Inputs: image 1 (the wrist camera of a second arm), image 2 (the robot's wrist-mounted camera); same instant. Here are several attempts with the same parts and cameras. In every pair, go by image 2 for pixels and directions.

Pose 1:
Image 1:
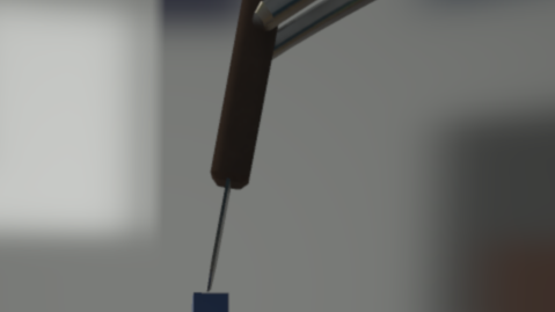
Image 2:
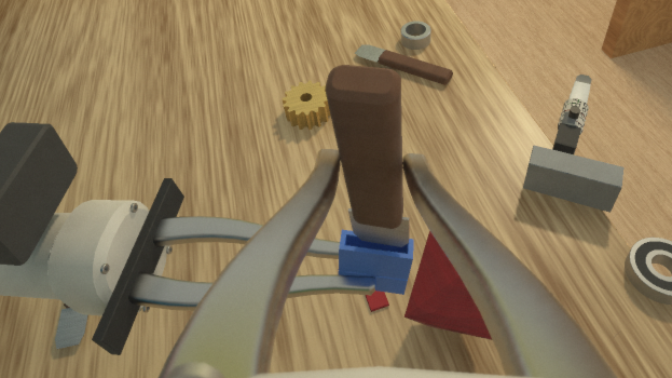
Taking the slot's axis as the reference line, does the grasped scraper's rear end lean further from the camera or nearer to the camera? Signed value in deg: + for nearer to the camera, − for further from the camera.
10
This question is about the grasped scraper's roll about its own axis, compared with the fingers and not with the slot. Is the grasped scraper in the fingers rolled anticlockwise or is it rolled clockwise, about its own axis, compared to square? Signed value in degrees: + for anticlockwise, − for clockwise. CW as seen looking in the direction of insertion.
-8
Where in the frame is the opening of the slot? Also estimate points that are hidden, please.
(376, 244)
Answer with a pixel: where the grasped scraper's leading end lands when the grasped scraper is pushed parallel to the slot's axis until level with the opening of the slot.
(381, 245)
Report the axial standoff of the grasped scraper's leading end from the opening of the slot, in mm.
1.5

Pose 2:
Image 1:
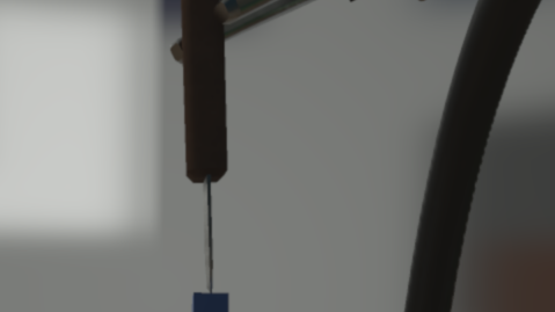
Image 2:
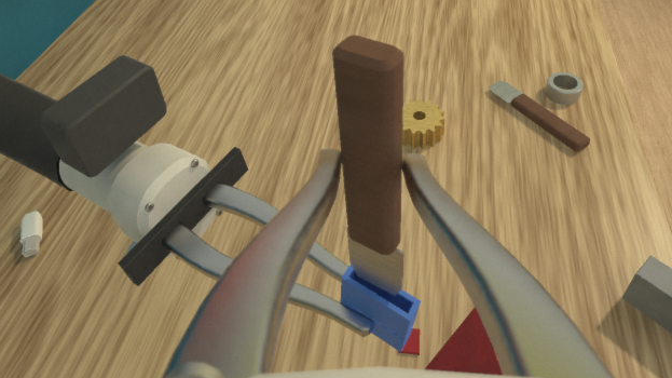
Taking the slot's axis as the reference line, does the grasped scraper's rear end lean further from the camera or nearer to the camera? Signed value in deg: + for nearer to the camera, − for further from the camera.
-5
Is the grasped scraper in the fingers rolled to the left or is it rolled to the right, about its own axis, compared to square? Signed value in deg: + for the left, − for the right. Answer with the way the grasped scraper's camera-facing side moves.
29
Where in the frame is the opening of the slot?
(380, 289)
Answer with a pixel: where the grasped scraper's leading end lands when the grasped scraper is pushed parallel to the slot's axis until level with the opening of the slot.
(375, 286)
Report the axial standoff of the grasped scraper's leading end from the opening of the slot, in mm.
1.3

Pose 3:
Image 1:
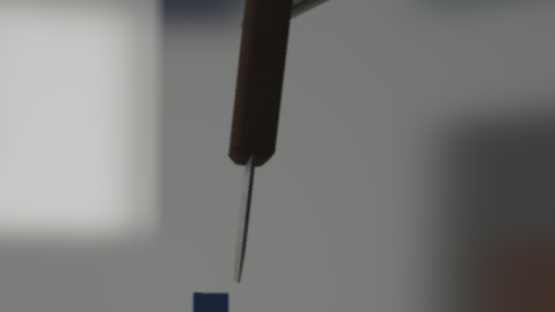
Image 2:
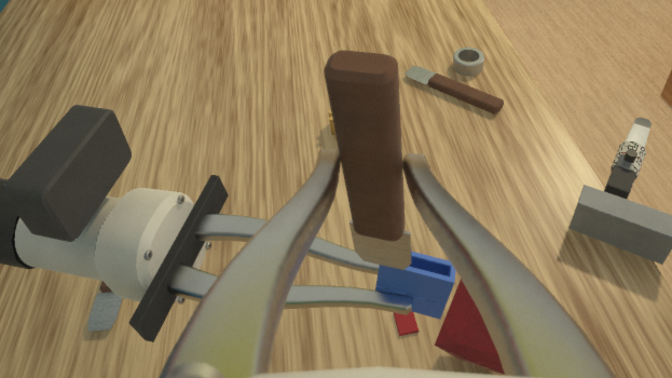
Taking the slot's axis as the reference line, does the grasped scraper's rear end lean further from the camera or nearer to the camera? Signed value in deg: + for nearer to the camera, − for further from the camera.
5
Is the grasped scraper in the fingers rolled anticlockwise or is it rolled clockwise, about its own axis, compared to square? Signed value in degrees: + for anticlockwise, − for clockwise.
-13
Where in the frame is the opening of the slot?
(418, 262)
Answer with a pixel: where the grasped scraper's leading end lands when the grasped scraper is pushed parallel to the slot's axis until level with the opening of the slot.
(383, 268)
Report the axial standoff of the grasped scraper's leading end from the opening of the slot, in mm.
3.4

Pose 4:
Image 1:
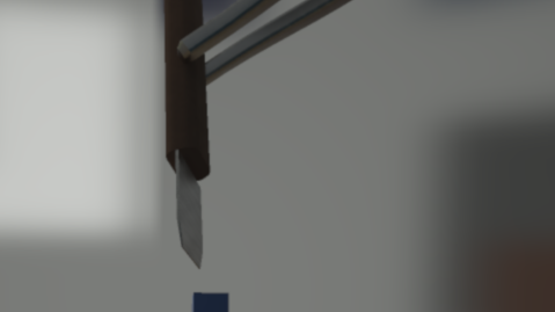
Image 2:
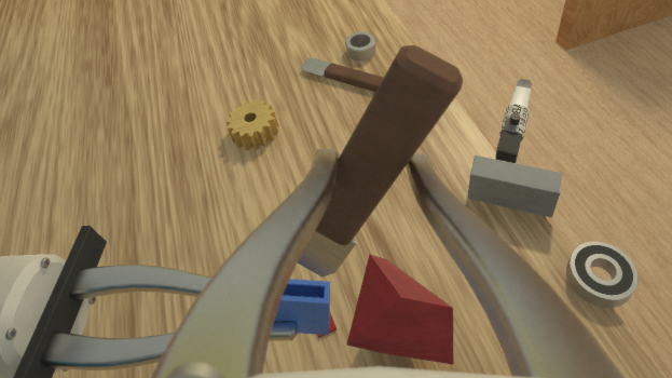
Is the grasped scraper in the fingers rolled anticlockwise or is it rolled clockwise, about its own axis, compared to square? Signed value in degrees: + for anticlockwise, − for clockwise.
-18
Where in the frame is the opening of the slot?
(291, 289)
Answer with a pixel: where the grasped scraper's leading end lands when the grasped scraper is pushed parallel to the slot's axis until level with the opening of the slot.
(305, 278)
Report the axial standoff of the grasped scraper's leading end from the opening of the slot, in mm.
11.4

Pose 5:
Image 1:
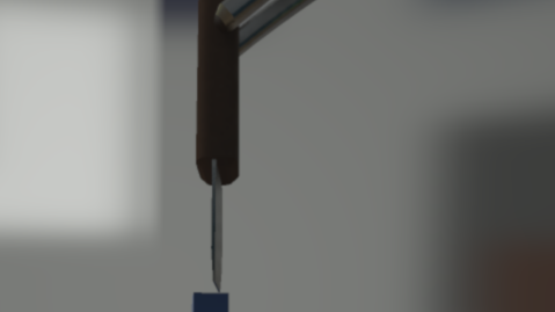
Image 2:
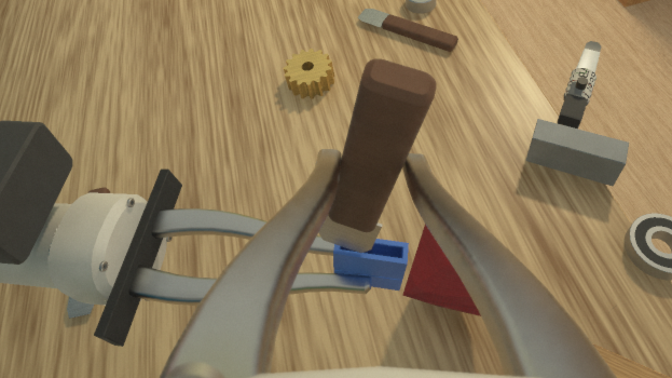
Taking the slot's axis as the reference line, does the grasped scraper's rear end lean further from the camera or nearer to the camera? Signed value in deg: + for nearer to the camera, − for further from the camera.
0
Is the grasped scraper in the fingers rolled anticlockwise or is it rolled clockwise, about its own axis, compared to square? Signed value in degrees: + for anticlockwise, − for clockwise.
-13
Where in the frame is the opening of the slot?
(371, 248)
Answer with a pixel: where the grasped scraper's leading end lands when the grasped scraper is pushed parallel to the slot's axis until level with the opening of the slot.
(342, 247)
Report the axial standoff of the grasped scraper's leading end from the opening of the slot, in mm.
1.8

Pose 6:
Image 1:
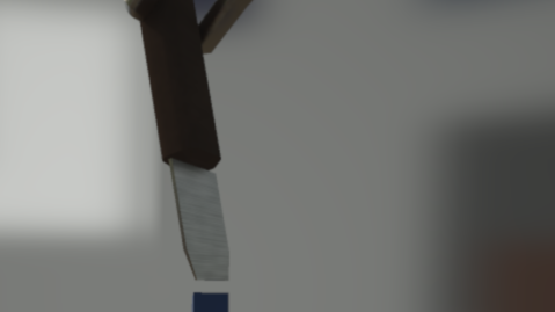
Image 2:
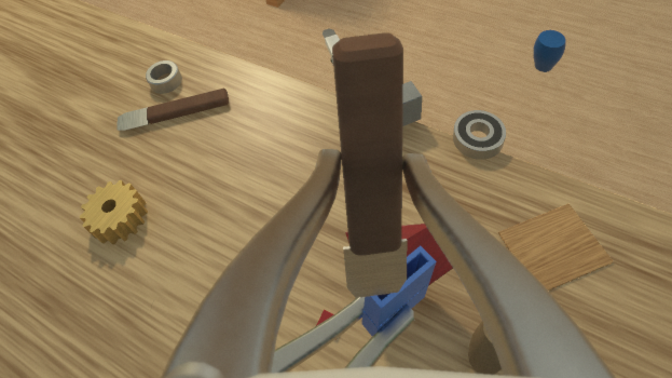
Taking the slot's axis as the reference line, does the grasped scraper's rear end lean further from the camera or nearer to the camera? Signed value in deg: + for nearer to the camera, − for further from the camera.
-8
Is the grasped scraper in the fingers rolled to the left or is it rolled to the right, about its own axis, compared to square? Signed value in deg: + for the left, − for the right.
-10
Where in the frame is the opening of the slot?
(401, 275)
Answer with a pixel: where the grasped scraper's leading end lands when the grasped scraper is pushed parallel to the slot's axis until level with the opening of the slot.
(376, 298)
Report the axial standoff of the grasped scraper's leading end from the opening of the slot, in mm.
3.4
